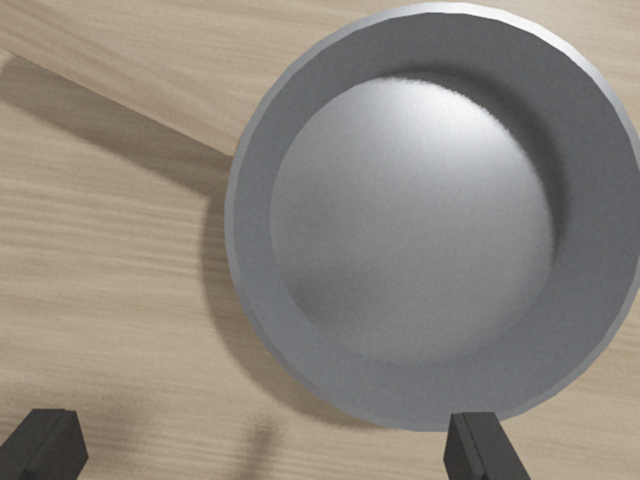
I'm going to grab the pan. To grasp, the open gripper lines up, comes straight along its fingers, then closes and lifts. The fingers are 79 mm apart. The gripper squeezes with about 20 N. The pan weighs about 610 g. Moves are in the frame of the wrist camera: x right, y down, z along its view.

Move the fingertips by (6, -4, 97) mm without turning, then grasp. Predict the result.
It swings in the fingers, since they grip too far from its center of mass.

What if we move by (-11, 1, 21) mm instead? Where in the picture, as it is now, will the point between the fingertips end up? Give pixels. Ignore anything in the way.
(233, 402)

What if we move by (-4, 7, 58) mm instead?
(275, 381)
